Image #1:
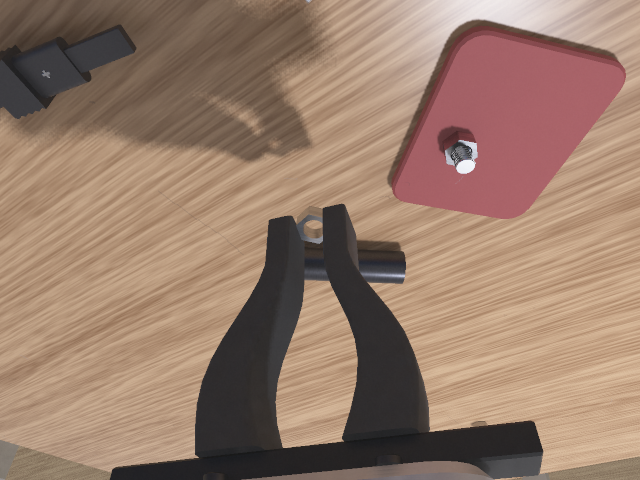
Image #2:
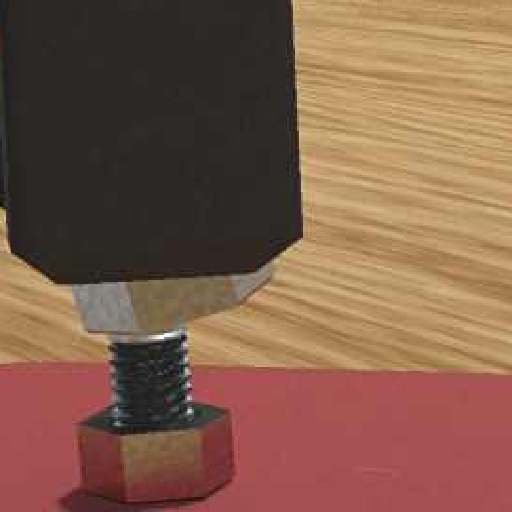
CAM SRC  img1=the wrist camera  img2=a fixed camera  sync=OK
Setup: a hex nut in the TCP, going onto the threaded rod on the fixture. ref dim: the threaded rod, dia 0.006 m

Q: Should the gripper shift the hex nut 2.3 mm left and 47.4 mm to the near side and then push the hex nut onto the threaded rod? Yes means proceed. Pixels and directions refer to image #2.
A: No. That move goes the wrong way. Swing the hex nut's back end 12 degrees right, pivoting on its leading end. Move the hex nut 2.3 mm left and 47.4 mm to the far side. Then push it straight on.
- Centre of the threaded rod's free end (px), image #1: (465, 166)
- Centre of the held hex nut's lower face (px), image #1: (315, 219)
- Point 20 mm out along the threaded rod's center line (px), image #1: (481, 213)
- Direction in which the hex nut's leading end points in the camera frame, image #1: [0.05, -0.58, 0.81]
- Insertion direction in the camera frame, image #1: [-0.01, -0.73, 0.68]
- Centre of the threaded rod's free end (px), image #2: (146, 328)
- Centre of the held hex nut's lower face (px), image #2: (181, 306)
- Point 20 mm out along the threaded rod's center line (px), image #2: (124, 51)
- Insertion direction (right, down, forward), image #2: [0.08, 0.99, 0.07]
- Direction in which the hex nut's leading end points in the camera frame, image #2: [0.29, 0.96, 0.07]
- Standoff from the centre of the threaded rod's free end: 10.7 mm
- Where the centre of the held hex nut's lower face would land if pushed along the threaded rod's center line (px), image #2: (196, 497)
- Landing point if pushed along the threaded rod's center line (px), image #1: (315, 196)
